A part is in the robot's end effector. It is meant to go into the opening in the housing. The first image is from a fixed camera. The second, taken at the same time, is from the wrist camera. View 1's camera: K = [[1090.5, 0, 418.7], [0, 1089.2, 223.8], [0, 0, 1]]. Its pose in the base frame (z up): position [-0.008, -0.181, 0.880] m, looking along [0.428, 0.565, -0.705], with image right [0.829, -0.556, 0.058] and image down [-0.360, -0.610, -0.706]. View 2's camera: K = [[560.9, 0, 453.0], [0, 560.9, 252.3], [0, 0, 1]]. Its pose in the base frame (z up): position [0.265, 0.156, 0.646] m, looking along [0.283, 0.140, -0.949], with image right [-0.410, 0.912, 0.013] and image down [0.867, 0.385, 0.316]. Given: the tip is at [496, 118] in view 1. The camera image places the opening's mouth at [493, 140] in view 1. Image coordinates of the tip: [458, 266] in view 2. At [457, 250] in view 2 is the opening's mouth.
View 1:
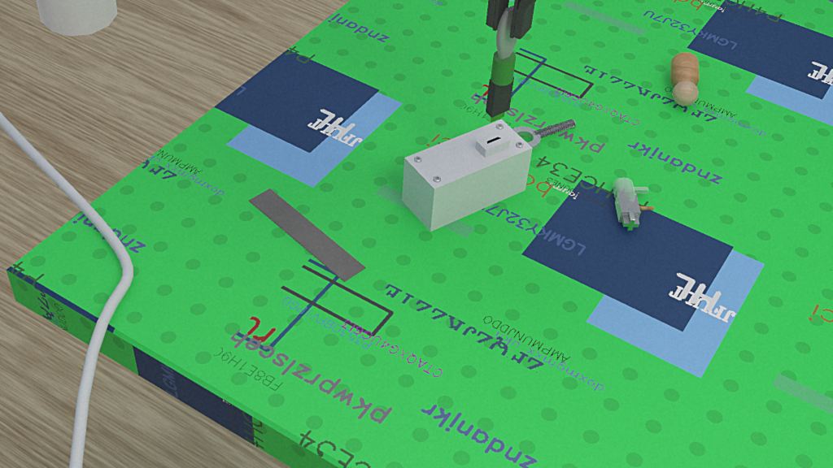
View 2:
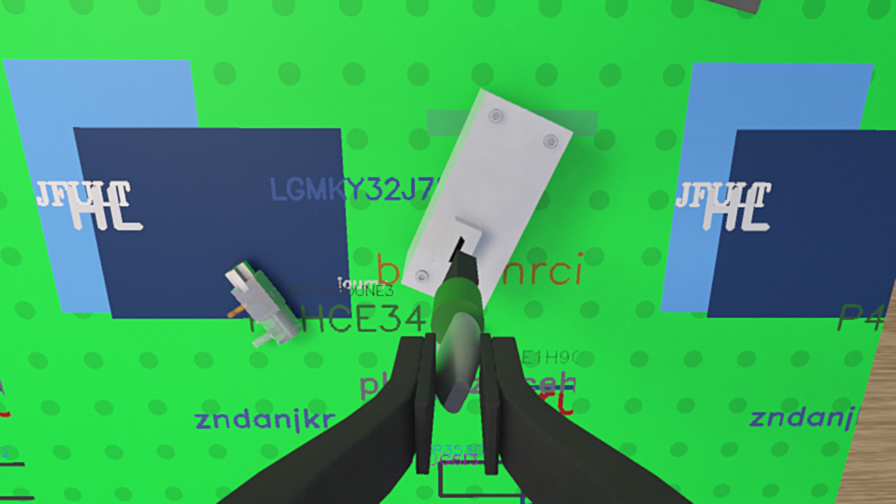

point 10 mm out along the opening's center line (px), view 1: [495, 126]
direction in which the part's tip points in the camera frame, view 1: [-0.04, 0.66, 0.75]
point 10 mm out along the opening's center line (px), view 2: [457, 260]
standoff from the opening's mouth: 16 mm
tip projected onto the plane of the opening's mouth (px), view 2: [457, 250]
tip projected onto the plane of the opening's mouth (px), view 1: [493, 140]
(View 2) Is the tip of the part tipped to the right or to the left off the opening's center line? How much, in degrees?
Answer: 1° right
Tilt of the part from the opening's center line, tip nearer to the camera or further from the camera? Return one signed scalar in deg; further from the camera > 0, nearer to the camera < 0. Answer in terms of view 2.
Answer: 4
